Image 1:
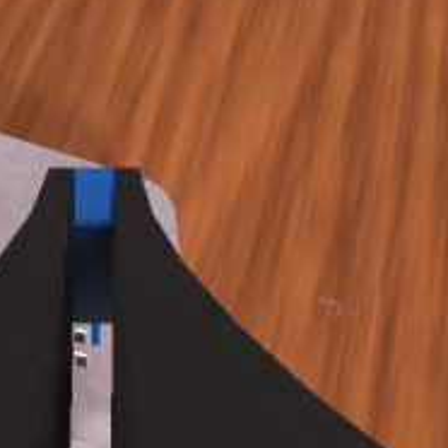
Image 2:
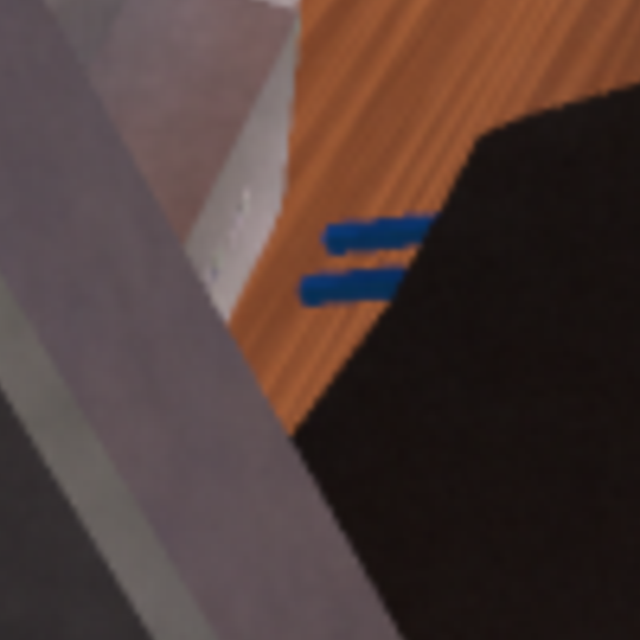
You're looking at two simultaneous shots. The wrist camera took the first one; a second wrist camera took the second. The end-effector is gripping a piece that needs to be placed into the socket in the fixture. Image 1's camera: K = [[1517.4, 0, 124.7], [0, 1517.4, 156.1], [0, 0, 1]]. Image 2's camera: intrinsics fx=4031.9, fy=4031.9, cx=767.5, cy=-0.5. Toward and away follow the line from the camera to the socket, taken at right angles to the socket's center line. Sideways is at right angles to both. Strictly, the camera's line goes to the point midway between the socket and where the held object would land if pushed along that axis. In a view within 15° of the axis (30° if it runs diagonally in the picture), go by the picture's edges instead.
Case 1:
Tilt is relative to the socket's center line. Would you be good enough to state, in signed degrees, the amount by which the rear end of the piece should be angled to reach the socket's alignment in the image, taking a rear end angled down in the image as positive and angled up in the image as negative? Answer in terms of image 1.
+24°
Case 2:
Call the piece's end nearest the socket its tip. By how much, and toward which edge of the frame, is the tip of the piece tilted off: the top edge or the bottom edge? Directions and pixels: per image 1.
24° toward the bottom edge
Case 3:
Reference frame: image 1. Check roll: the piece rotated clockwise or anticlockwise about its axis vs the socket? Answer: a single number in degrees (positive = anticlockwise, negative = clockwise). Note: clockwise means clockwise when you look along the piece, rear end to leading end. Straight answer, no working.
-3
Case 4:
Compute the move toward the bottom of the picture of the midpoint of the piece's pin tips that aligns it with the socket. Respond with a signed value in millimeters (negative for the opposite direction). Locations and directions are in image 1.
0.2
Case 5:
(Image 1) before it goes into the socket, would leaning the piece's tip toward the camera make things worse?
no
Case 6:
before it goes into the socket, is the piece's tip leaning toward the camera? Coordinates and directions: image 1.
no
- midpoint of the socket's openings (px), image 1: [81, 348]
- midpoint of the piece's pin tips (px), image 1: [96, 330]
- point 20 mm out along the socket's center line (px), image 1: [195, 236]
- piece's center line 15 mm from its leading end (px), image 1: [93, 233]
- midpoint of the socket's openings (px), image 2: [227, 242]
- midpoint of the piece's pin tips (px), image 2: [316, 265]
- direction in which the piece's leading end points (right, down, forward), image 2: [-0.91, 0.11, 0.40]
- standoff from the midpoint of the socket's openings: 3.1 mm
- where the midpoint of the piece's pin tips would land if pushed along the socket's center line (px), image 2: [228, 238]
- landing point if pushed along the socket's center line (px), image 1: [80, 346]
